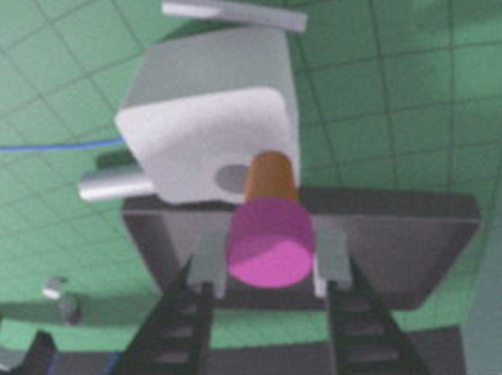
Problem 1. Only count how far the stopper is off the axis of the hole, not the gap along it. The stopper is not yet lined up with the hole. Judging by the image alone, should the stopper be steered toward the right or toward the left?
Toward the left
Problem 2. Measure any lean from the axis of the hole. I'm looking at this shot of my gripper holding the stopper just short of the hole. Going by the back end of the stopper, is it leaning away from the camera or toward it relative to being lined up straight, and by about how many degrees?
Toward the camera, 7°
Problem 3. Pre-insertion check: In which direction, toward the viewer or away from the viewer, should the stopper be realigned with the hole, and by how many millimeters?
Away from the viewer, 16.9 mm
